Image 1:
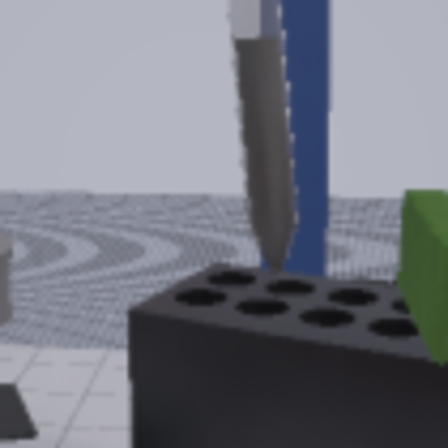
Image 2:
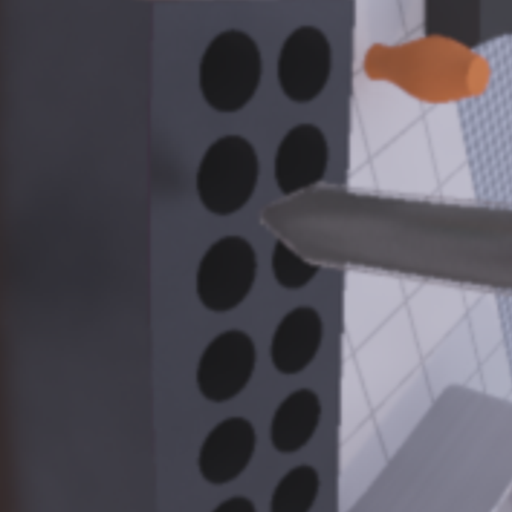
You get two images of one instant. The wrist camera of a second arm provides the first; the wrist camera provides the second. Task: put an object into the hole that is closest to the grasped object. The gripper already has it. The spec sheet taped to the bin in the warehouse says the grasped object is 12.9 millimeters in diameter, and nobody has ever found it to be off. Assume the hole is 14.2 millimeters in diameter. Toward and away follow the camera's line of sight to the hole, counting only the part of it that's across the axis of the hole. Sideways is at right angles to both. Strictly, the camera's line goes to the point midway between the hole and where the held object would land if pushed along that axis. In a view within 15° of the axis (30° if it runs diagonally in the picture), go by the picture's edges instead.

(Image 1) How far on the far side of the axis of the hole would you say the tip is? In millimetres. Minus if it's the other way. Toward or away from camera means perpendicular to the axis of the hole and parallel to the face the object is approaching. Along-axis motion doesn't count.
-3
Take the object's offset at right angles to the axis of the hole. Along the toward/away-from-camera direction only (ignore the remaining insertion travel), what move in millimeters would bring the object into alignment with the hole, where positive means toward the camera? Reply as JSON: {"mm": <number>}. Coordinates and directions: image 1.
{"mm": -3}
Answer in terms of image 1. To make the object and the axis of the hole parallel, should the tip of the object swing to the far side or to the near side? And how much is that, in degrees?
Far side, 3 degrees
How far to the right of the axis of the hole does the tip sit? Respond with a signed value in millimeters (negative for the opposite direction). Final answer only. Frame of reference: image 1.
+3
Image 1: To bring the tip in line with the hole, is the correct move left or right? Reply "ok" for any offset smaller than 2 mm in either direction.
Left
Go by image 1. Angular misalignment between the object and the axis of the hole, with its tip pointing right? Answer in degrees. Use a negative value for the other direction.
+5
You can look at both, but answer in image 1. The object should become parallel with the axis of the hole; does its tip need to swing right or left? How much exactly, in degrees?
Left, 5 degrees
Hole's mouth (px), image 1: (262, 307)
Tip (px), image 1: (276, 271)
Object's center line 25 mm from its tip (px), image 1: (268, 172)
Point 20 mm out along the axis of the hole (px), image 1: (263, 231)
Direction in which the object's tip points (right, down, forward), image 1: [0.09, 0.99, 0.14]
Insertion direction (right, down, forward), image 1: [0.00, 0.98, 0.20]
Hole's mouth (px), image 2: (228, 175)
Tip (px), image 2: (265, 214)
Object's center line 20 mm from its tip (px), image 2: (361, 229)
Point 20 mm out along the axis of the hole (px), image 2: (315, 200)
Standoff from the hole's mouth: 10 mm
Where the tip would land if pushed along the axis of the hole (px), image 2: (222, 200)
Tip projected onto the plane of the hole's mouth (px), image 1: (275, 310)
